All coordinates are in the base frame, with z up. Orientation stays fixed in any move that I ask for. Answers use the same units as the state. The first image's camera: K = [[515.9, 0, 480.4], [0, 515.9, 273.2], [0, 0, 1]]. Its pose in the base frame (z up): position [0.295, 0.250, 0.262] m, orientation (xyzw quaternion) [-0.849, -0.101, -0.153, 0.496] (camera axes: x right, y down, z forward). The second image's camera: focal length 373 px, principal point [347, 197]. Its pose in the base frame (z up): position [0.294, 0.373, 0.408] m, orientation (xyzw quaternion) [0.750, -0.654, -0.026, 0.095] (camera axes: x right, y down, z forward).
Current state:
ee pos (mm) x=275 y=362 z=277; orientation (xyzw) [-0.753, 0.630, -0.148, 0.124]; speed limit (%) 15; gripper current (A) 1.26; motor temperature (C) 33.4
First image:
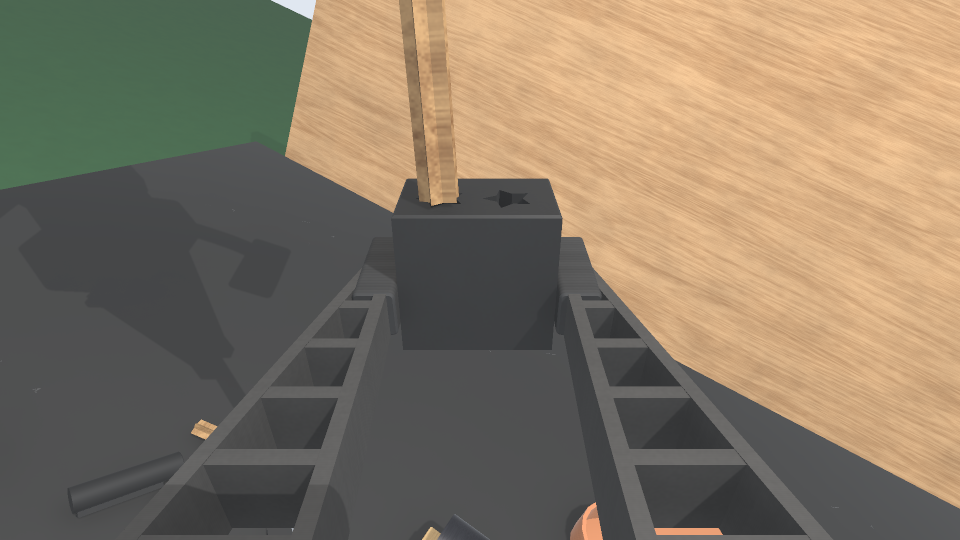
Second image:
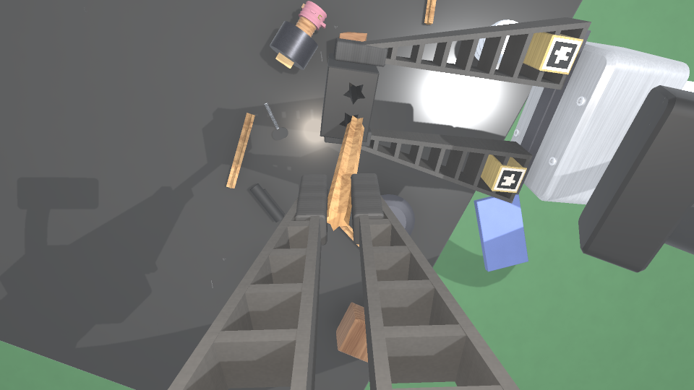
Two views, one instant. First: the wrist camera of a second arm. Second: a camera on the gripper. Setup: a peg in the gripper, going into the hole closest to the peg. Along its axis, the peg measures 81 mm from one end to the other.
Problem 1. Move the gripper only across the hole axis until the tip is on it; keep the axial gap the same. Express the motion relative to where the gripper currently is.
x=0 y=3 z=0
